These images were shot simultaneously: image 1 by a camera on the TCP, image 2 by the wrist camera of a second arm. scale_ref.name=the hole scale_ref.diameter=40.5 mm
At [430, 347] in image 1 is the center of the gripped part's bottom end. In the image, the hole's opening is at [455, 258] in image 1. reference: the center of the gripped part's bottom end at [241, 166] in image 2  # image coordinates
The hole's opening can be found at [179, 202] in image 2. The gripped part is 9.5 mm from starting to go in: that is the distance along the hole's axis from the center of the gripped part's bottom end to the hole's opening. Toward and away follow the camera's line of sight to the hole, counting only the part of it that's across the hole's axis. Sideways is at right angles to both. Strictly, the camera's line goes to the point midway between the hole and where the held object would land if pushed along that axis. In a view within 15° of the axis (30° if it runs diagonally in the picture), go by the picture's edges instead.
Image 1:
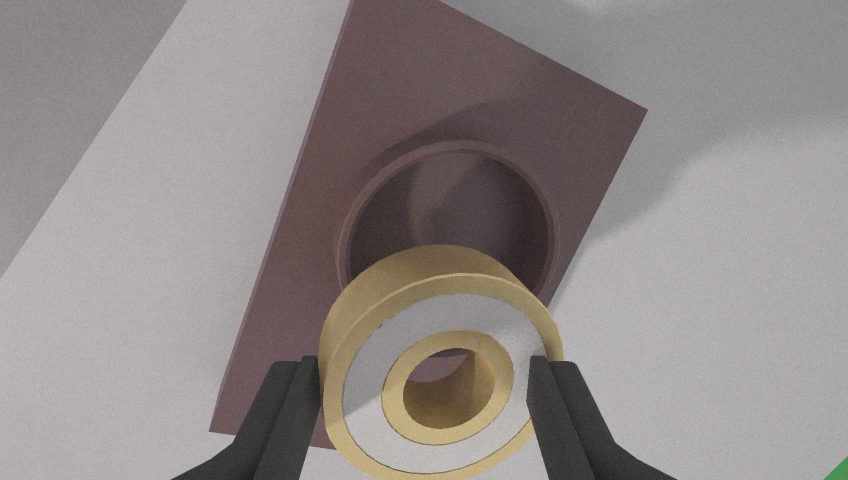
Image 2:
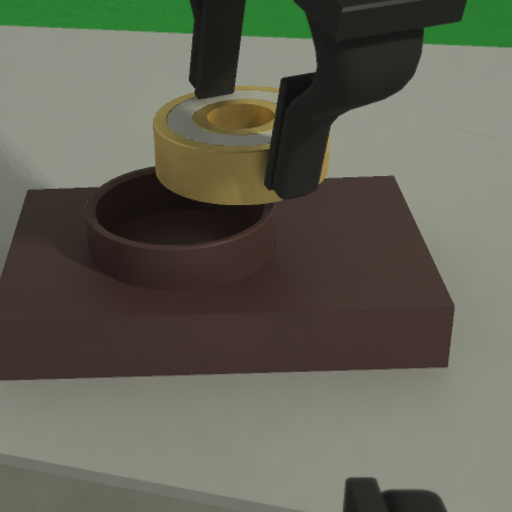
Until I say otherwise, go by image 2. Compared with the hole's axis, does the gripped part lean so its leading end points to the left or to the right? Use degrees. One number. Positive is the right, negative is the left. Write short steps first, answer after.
Leading end at [241, 166]
10 mm back along its center line: [241, 126]
If it were straight, that would be at [241, 125]
The difference has a component of 0.1 px to the left
At about 4.43 px/mm, that's 0.1 / 4.43 = 0.0 mm
Its tail end leans asin(0.0 / 10) = 0° that way
=> 0
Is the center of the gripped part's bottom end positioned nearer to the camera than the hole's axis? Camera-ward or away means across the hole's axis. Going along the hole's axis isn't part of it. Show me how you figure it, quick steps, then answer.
Image 2: leading end at [241, 166], hole at [179, 202]
Image 1: leading end at [430, 347], hole at [455, 258]
Let g be the gap along the axis, d the offset away from image 2's camera, and s the offset to the right in image 2
s ≈ 14.8 mm
In image 2 it looks 7.7 mm out along the axis: 0.9 g + 0.45 d - 0.02 s = 7.7
In image 1 it looks 9.9 mm out along the axis: 0.48 g + 0.76 d + 0.43 s = 9.9
Solving: g = 9.6 mm, d = -1.4 mm
=> yes
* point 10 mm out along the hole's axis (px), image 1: [472, 279]
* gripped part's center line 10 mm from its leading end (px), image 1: [445, 380]
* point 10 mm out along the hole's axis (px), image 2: [177, 163]
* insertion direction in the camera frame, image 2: [0.05, 0.88, 0.48]
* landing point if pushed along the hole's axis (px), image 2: [241, 203]
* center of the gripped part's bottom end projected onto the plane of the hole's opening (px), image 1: [418, 321]
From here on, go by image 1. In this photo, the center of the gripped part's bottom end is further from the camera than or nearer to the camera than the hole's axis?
further
